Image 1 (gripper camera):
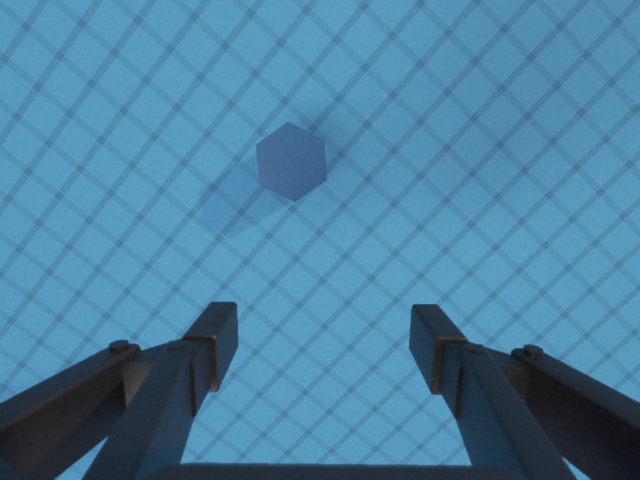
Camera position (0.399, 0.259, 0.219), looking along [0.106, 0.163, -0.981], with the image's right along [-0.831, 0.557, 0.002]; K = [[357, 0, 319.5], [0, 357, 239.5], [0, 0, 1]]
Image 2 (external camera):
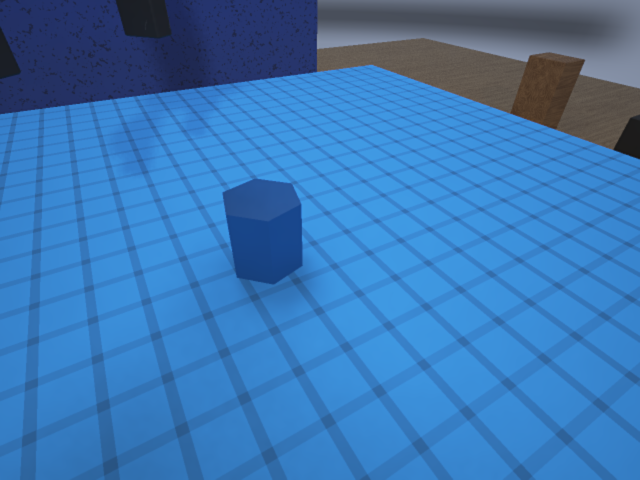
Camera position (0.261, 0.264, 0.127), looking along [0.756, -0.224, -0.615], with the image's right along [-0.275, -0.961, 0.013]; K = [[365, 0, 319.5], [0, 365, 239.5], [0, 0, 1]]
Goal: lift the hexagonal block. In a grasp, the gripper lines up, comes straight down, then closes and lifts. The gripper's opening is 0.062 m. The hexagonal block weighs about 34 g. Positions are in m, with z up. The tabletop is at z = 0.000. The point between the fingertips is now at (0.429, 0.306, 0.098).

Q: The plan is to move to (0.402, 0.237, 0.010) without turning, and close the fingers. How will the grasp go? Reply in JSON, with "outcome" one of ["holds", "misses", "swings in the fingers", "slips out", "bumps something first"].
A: {"outcome": "holds"}

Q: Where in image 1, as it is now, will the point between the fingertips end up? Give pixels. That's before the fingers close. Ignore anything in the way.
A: (293, 138)

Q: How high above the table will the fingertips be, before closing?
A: 0.010 m

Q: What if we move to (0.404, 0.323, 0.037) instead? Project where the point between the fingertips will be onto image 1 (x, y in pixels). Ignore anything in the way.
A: (378, 277)

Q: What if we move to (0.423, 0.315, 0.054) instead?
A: (343, 295)

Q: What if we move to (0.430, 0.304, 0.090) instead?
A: (317, 314)
